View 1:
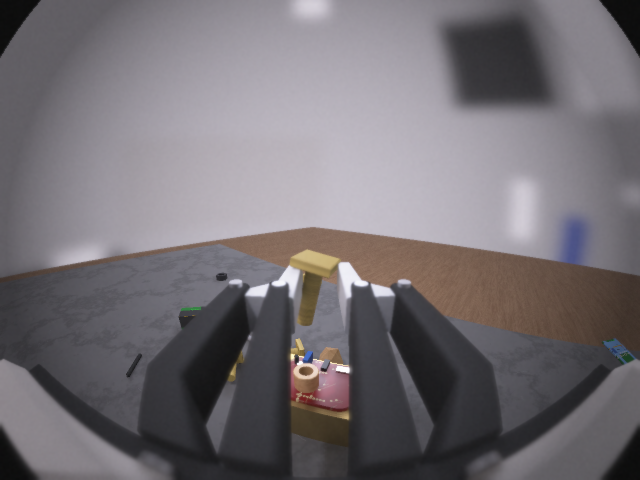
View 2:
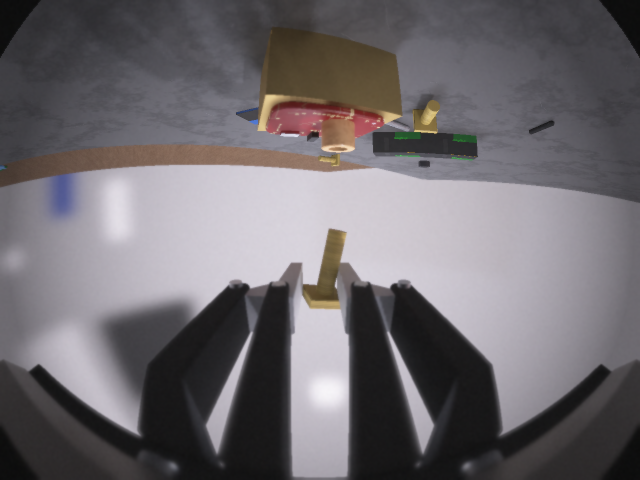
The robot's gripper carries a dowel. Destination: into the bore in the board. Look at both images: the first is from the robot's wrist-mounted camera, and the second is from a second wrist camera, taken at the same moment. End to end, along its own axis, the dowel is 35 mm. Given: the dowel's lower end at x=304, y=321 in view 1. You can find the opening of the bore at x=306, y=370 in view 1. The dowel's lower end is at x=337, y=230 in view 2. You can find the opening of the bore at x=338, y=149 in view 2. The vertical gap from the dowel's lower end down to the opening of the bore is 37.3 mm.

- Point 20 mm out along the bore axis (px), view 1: x=304, y=345
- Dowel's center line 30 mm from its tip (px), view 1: x=315, y=267
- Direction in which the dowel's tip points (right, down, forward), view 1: [-0.20, 0.96, 0.20]
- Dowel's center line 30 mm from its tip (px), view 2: x=324, y=292
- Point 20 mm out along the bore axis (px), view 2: x=338, y=192
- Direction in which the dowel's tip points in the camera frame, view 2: [0.20, -0.97, -0.15]
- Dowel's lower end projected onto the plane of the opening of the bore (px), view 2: x=338, y=147
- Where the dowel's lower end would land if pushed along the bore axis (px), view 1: x=306, y=373

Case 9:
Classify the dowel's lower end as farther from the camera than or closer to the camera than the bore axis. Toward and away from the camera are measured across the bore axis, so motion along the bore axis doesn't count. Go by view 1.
Closer

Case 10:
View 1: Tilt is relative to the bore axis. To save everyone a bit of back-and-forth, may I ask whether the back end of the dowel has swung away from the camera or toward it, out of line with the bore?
Toward

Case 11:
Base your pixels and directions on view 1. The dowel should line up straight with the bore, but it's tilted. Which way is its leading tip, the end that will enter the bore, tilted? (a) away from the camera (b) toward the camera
a

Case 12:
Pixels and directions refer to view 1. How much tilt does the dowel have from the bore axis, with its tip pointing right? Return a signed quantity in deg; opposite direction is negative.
-11

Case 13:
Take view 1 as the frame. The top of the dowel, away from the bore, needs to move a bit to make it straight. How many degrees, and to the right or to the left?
11° to the left

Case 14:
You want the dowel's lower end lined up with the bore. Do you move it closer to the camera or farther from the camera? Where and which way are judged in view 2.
Farther

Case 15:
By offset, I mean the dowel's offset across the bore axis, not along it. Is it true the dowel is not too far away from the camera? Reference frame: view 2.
Yes

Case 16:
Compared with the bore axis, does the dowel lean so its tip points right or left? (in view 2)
Right

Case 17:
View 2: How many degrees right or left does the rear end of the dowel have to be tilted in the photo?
11° right.
